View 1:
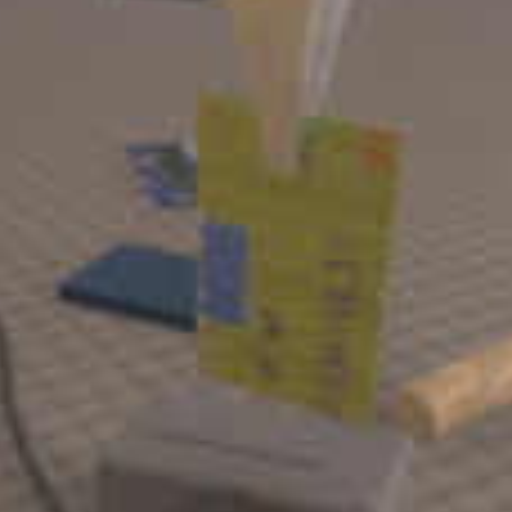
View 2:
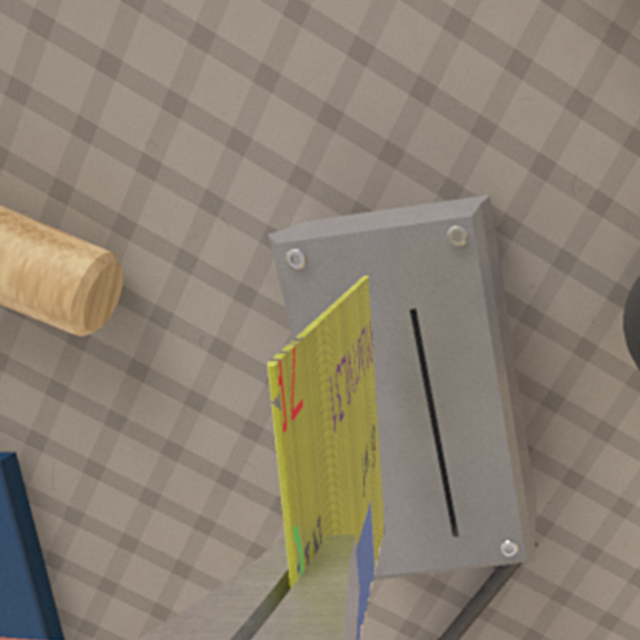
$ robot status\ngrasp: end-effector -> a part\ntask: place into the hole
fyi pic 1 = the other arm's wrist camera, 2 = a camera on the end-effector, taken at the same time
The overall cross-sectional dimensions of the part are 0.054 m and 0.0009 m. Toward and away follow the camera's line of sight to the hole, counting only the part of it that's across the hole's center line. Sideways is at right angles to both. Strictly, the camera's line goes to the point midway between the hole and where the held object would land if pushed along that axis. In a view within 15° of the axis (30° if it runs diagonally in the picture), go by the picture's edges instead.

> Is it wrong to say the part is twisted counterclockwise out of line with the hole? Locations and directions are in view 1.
Yes
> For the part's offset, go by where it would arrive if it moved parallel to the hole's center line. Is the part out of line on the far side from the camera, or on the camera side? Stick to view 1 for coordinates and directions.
On the far side from the camera, 6 mm.
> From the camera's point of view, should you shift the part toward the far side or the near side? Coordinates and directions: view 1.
The near side
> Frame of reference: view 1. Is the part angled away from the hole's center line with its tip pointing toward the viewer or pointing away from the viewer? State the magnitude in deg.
6° away
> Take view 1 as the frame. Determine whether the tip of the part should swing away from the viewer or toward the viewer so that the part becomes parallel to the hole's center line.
Toward
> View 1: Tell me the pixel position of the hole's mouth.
[237, 450]
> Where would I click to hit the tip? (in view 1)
[282, 400]
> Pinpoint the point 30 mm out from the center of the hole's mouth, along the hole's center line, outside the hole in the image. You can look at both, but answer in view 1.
[239, 358]
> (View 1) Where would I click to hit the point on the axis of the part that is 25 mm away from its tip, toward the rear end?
[286, 326]
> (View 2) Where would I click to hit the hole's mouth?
[435, 428]
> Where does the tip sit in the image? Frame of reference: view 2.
[375, 408]
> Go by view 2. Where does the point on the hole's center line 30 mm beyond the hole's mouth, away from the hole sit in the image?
[416, 478]
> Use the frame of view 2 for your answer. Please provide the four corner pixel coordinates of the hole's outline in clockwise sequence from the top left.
[409, 312], [417, 311], [458, 533], [452, 534]
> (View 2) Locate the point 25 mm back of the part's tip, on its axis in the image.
[360, 444]
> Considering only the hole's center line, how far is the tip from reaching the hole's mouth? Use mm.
14 mm
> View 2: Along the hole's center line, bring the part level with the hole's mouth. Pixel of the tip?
[386, 390]
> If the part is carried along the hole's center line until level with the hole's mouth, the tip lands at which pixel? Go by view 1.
[280, 440]
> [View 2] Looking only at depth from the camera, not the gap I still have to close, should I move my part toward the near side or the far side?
Toward the far side.
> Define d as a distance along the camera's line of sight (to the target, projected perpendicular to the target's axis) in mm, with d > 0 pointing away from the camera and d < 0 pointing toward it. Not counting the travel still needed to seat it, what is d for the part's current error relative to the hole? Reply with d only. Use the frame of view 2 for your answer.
-3
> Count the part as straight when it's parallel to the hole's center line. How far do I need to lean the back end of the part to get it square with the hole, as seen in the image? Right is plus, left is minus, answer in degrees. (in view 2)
-3°
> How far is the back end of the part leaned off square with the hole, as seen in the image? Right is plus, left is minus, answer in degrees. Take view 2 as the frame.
3°
